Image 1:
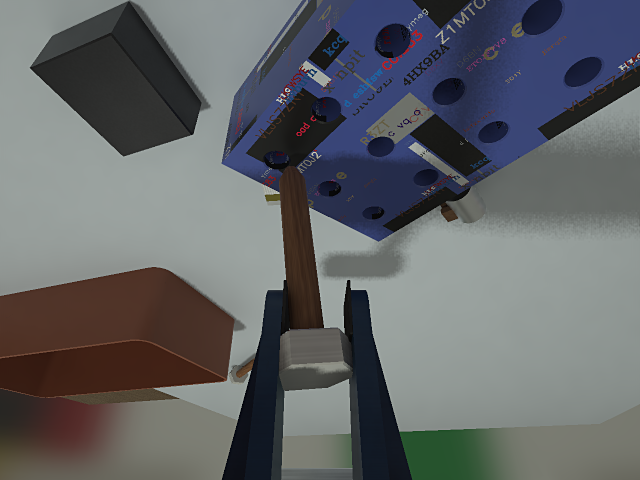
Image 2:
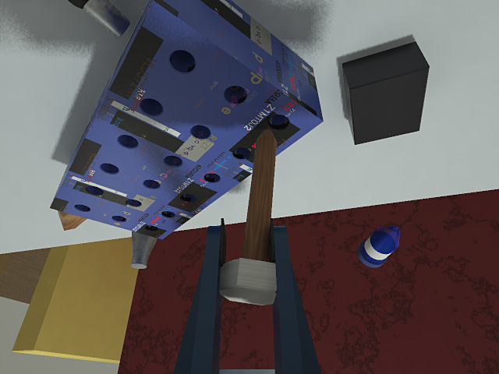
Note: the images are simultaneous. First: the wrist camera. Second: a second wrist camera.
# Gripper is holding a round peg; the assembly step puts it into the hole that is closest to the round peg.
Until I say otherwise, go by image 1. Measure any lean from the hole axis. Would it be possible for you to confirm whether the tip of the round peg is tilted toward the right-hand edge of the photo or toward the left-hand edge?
It is tilted toward the left-hand edge.
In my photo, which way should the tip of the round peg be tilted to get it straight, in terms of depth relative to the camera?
Toward the camera
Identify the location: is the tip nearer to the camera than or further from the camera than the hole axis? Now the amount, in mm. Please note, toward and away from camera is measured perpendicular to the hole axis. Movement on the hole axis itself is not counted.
nearer, 1.6 mm
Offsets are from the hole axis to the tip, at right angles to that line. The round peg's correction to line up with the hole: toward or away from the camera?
Away
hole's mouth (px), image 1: [276, 161]
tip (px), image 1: [290, 170]
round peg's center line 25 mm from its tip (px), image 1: [296, 223]
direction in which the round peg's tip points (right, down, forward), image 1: [-0.11, -0.82, 0.56]
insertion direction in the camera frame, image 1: [0.00, -0.83, 0.55]
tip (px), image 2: [267, 133]
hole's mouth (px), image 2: [278, 123]
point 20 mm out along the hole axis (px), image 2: [281, 154]
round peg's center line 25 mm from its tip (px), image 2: [263, 175]
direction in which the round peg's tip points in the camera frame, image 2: [0.11, -0.84, 0.54]
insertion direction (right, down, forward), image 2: [0.00, -0.83, 0.55]
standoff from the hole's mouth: 5.7 mm
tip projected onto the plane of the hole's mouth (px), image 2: [267, 124]
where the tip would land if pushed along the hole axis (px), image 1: [291, 159]
